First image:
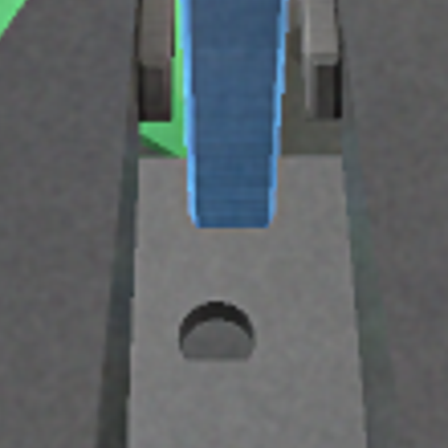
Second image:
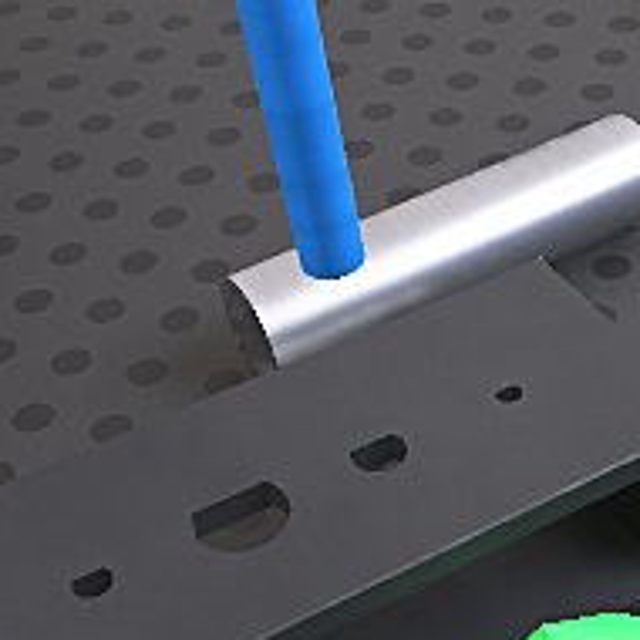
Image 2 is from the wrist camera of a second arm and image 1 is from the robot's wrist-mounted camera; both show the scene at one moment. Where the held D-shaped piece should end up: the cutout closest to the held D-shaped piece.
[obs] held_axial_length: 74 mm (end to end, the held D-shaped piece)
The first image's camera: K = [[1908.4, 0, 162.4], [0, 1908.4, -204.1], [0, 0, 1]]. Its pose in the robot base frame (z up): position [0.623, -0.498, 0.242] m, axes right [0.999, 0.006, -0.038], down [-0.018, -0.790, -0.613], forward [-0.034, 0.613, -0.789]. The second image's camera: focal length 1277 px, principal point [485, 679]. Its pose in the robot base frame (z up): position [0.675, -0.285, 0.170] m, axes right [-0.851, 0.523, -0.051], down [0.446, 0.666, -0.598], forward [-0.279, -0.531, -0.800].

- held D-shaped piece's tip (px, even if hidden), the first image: [231, 205]
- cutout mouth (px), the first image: [216, 338]
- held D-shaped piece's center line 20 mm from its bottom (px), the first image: [232, 124]
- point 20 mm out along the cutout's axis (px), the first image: [213, 261]
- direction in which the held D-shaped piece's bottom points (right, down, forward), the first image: [0.03, 0.53, 0.85]
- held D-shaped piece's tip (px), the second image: [334, 264]
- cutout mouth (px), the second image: [378, 452]
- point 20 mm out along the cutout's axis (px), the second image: [361, 342]
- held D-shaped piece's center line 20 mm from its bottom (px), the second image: [299, 108]
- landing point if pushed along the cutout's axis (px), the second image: [366, 456]
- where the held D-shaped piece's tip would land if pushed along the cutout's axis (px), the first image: [234, 339]
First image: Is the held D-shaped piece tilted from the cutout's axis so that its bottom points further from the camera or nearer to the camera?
further
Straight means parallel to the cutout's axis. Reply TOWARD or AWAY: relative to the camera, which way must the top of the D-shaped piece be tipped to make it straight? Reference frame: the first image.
AWAY
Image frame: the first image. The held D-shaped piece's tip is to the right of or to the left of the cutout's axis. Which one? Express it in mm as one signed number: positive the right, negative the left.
2.0
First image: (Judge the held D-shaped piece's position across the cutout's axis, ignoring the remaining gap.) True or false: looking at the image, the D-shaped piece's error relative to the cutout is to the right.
True
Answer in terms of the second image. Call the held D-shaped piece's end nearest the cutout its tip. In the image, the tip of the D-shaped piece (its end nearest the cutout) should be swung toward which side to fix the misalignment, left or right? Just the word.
left
